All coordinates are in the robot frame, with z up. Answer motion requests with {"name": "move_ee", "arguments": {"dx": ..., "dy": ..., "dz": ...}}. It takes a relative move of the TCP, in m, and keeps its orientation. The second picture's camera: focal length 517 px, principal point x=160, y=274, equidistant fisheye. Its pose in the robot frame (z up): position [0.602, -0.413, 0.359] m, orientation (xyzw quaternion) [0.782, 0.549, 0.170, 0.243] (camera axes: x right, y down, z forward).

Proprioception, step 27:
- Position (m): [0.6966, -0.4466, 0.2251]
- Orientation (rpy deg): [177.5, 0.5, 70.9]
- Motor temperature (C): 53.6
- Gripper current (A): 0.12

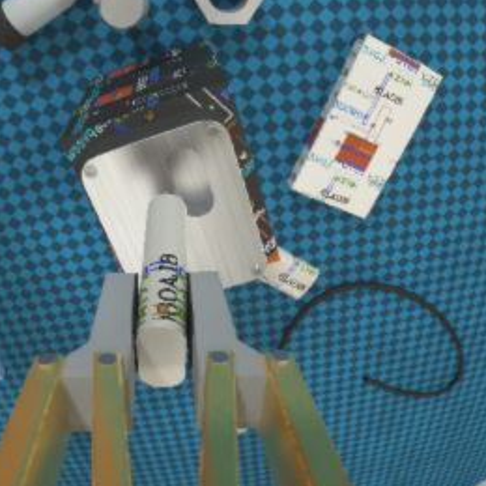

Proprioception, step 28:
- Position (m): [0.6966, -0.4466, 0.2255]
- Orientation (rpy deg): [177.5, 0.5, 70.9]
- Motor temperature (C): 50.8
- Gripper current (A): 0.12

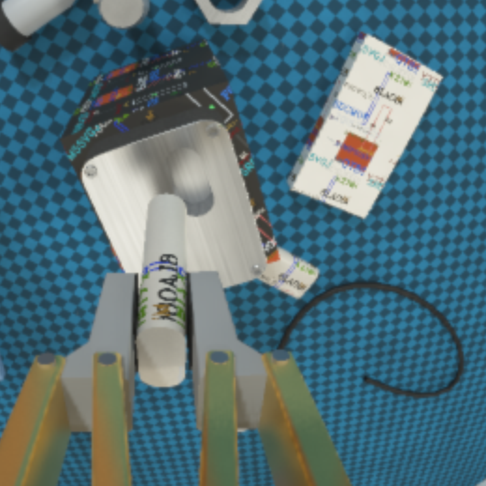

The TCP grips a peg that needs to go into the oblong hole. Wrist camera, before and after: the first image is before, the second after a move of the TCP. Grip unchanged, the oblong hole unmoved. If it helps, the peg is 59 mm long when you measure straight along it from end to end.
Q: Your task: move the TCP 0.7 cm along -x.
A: {"name": "move_ee", "arguments": {"dx": -0.0070, "dy": 0.0000, "dz": 0.0000}}

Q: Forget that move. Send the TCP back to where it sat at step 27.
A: {"name": "move_ee", "arguments": {"dx": 0.0000, "dy": 0.0000, "dz": -0.0004}}

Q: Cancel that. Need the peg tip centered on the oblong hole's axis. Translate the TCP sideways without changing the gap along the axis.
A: {"name": "move_ee", "arguments": {"dx": -0.0016, "dy": 0.0109, "dz": 0.0000}}
